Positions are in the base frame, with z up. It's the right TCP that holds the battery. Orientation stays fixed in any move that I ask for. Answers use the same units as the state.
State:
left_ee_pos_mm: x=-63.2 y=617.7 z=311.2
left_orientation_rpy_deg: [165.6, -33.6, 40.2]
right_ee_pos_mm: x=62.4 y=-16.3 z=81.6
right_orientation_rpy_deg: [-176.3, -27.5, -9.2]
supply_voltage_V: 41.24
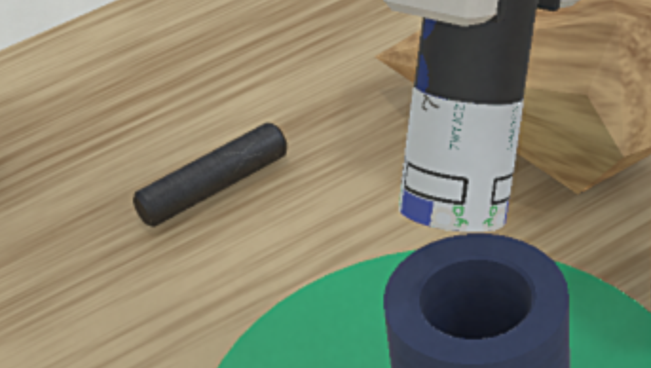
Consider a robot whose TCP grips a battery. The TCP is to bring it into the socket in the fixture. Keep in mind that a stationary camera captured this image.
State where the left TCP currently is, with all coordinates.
x=-63.2 y=617.7 z=311.2
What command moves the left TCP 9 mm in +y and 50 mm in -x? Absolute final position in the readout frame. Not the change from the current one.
x=-113.2 y=626.7 z=311.2
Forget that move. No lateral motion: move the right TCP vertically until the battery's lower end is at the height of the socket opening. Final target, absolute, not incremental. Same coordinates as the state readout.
x=62.4 y=-16.3 z=64.1
